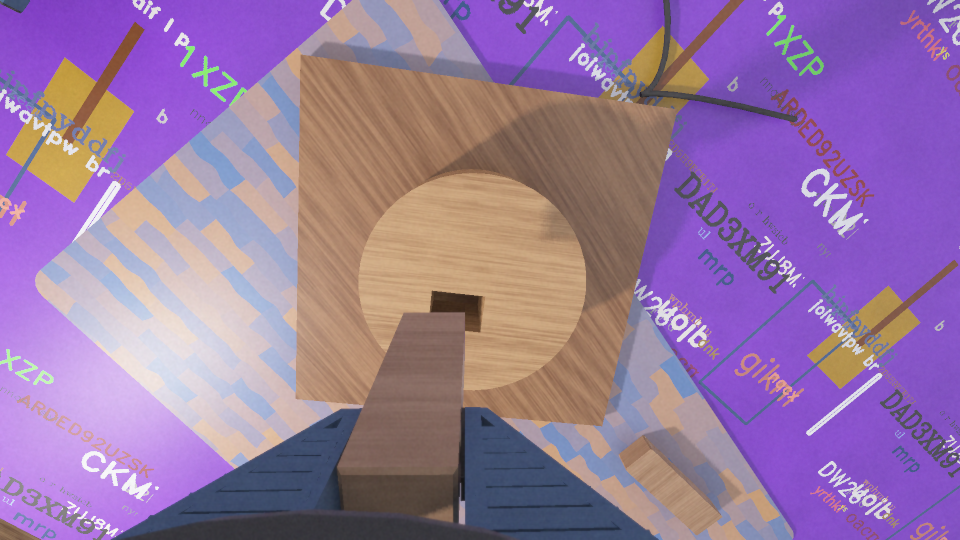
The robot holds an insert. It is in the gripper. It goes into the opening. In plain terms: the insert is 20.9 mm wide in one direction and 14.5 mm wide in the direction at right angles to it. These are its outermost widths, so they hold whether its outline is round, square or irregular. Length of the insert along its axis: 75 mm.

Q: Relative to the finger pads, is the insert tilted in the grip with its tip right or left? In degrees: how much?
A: Right, 1°
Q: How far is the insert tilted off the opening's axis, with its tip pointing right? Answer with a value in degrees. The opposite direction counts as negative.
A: 1
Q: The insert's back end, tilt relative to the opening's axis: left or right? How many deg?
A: Left, 1°
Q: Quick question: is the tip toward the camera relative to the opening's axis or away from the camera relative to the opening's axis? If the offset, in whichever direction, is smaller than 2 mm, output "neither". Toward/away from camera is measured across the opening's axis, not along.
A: Toward
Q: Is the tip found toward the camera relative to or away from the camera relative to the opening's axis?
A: Toward
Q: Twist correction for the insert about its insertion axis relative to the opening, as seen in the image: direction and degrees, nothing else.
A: clockwise 7°
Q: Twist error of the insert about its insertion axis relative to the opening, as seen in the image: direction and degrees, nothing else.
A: counterclockwise 7°
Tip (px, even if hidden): (435, 331)
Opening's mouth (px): (456, 311)
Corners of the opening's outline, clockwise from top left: (431, 290), (485, 296), (480, 332), (428, 327)
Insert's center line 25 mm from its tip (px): (427, 366)
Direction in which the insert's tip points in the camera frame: [-0.02, -0.27, 0.96]
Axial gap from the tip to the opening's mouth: 41 mm
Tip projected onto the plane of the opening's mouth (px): (441, 293)
